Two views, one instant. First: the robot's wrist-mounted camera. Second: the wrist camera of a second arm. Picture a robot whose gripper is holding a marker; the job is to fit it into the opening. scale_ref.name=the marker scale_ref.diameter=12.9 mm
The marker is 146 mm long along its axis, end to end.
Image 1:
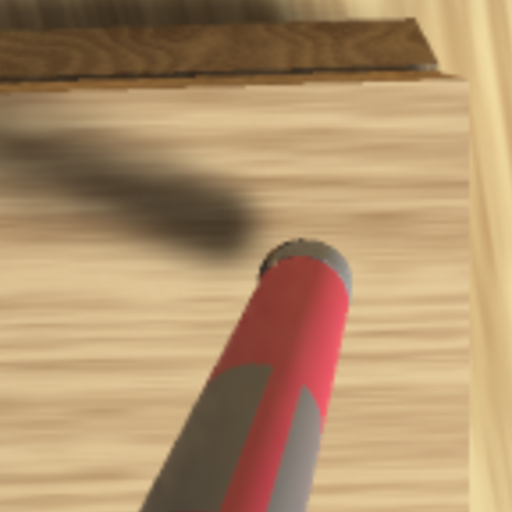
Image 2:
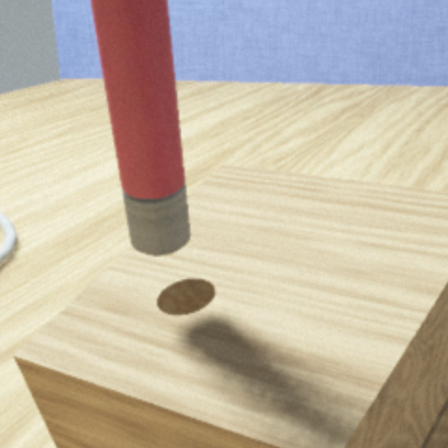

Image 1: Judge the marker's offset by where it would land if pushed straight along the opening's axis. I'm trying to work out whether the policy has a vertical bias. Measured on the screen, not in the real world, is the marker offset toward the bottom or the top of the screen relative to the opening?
Top
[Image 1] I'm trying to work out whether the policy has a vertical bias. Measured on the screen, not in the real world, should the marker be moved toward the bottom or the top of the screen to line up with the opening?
Bottom
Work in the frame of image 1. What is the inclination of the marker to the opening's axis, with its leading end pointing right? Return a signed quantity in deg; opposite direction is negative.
9
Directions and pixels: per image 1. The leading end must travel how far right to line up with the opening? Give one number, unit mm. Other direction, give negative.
0
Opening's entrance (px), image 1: (301, 282)
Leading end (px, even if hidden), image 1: (308, 282)
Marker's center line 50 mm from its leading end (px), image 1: (278, 366)
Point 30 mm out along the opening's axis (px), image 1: (319, 321)
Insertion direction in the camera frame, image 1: [0.00, -0.15, 0.99]
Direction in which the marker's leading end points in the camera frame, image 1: [0.15, -0.16, 0.97]
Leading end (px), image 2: (160, 240)
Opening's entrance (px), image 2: (186, 296)
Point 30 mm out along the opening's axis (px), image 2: (154, 178)
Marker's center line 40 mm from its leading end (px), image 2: (136, 56)
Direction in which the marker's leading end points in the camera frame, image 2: [0.06, 0.74, 0.67]
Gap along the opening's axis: 17 mm
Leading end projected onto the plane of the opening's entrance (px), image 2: (179, 304)
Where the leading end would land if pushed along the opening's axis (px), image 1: (299, 262)
